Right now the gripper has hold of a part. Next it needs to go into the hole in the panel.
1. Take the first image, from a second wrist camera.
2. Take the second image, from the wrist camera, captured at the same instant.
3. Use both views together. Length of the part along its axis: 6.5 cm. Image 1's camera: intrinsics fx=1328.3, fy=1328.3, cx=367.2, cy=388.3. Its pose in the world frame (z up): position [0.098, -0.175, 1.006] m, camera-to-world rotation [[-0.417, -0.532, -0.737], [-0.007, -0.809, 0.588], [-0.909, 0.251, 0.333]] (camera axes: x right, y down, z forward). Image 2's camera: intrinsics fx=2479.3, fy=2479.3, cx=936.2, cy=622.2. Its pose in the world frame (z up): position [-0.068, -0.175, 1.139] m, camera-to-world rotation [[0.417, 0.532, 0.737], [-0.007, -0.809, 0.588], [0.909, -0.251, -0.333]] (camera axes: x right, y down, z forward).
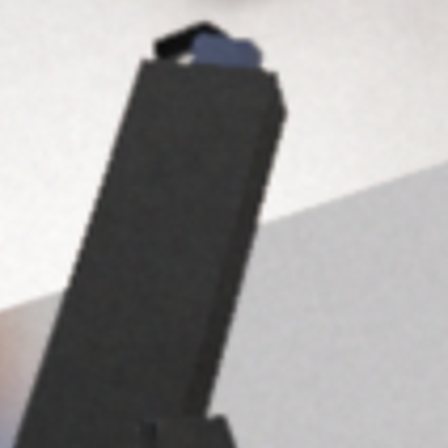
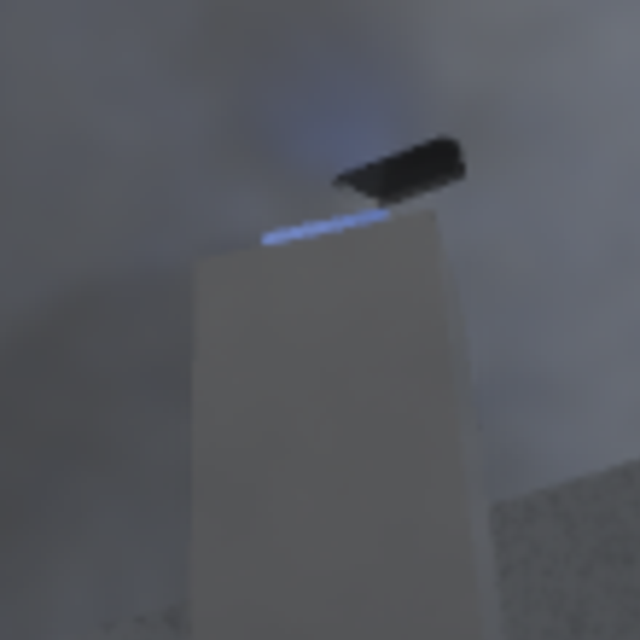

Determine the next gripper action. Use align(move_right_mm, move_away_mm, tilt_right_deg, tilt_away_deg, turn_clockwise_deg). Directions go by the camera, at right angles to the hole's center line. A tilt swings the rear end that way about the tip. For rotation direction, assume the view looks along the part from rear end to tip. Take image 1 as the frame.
align(-4.4, 3.1, 9, -14, -19)
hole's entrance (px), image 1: (186, 41)
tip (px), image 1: (228, 43)
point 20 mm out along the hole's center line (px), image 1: (172, 172)
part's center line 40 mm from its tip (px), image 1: (128, 379)
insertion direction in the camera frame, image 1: [-0.01, -0.81, 0.59]
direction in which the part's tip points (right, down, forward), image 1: [0.20, -0.90, 0.39]
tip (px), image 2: (328, 235)
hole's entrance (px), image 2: (404, 175)
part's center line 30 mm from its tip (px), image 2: (345, 527)
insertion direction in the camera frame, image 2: [-0.01, -0.81, 0.59]
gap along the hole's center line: 0.003 m
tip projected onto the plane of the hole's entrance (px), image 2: (335, 201)
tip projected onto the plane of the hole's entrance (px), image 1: (229, 24)

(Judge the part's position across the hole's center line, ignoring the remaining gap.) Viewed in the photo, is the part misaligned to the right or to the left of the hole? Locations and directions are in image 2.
Left

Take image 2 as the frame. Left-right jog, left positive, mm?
-4 mm
